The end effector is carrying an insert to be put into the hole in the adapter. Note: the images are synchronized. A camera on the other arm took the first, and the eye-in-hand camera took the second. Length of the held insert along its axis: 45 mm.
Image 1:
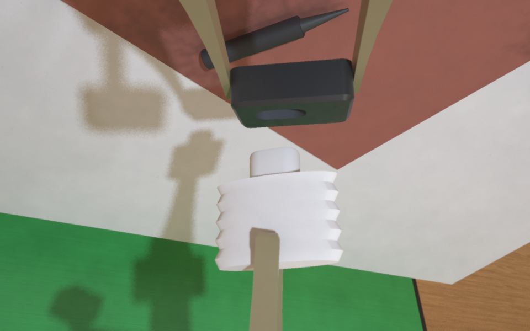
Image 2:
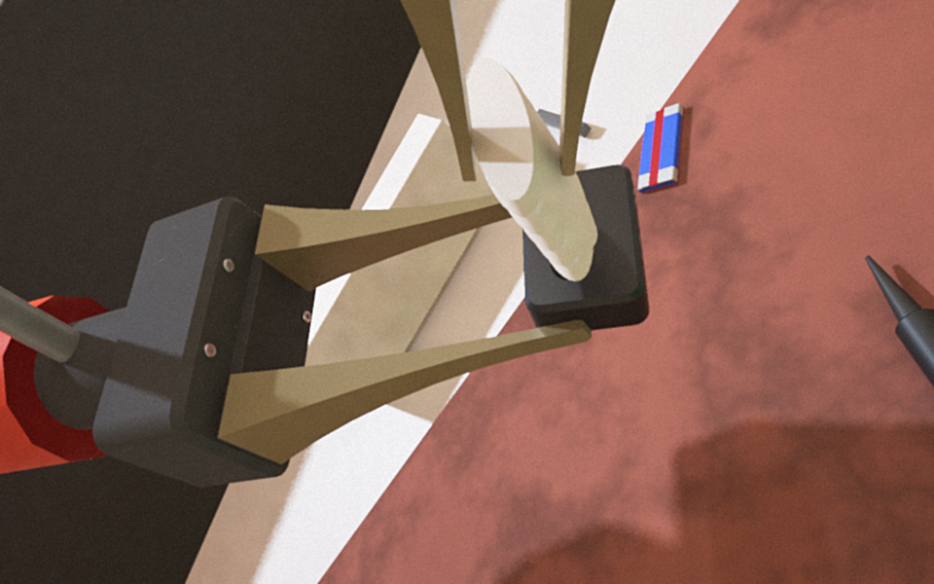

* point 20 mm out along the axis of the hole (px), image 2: (557, 209)
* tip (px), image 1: (274, 154)
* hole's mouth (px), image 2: (570, 248)
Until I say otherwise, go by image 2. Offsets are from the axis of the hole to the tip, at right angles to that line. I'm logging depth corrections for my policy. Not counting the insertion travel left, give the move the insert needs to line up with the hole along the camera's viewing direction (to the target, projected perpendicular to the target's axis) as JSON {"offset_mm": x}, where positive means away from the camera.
{"offset_mm": 4}
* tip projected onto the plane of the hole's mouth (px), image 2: (582, 257)
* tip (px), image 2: (573, 226)
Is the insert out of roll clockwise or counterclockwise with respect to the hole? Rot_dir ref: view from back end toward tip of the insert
counterclockwise
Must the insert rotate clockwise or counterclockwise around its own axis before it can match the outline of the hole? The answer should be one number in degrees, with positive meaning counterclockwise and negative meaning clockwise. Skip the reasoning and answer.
-12
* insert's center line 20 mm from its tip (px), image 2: (543, 185)
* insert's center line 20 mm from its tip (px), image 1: (275, 200)
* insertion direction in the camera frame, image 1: [-0.03, -0.98, 0.19]
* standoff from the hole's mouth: 16 mm
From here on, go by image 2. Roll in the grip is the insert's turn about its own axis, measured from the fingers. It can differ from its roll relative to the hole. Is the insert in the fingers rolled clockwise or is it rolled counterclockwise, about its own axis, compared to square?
counterclockwise
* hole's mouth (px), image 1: (280, 114)
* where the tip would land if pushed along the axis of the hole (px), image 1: (272, 117)
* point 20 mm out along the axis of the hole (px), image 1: (282, 162)
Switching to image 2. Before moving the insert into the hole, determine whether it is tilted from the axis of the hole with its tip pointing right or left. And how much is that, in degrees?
12 deg right
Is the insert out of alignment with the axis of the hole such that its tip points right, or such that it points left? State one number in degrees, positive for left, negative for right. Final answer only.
-12
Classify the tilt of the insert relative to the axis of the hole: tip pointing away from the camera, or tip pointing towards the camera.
towards
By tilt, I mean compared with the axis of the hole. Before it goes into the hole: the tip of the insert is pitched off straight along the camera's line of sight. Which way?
Toward the lens
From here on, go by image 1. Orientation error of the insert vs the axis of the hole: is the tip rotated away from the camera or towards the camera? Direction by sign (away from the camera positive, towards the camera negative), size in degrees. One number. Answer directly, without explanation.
12
